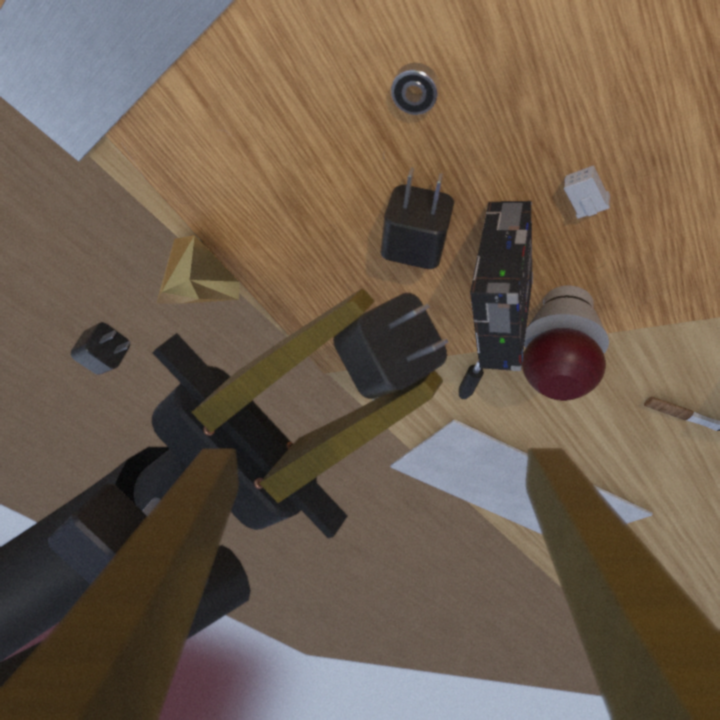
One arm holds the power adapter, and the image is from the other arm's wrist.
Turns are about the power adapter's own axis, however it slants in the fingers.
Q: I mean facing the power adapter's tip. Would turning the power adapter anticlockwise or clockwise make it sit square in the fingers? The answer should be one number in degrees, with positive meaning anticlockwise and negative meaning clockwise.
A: 15
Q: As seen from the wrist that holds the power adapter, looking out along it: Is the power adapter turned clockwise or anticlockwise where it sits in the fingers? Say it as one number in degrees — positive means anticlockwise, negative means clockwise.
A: 15
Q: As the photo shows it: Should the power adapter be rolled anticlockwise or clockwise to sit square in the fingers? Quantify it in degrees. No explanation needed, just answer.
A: Anticlockwise, 15°
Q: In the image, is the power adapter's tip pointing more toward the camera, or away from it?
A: Toward
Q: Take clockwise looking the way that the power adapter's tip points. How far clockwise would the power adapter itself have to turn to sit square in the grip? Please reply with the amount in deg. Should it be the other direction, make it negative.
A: 15
